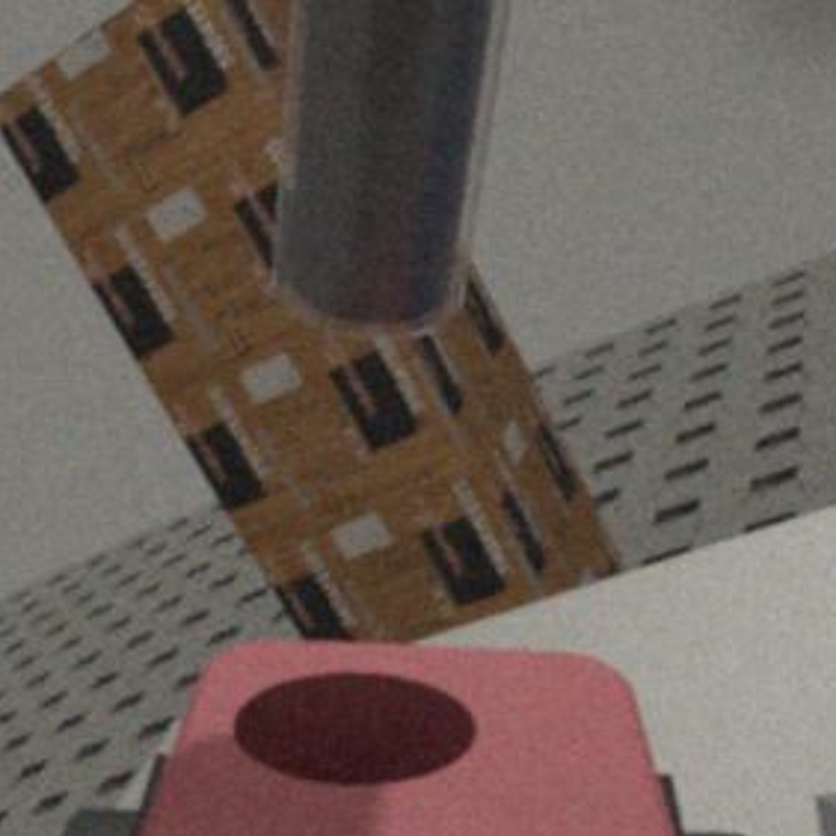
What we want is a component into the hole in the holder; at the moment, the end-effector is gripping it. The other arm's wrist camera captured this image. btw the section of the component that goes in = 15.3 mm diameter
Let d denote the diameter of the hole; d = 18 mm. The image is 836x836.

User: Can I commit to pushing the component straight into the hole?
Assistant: No. Swing the component's tail end 4 deg to the left and 20 deg away from the viewer, pivoting on its tip. Shift the component 20.0 mm toward the viewer. Then push it straight in.
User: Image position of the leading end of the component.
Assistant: (367, 296)
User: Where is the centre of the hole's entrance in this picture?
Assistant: (354, 724)
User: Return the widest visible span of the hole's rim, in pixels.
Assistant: 243
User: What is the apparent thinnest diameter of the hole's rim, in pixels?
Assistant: 113
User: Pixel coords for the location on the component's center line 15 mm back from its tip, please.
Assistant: (386, 125)
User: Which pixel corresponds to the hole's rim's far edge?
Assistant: (355, 672)
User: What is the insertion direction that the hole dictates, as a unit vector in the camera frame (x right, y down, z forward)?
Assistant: [-0.03, 0.89, 0.45]
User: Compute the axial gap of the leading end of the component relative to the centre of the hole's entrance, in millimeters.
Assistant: 28.2
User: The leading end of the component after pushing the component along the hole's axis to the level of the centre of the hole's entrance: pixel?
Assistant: (360, 618)
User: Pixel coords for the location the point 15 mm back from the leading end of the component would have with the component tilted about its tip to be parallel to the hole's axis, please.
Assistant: (371, 111)
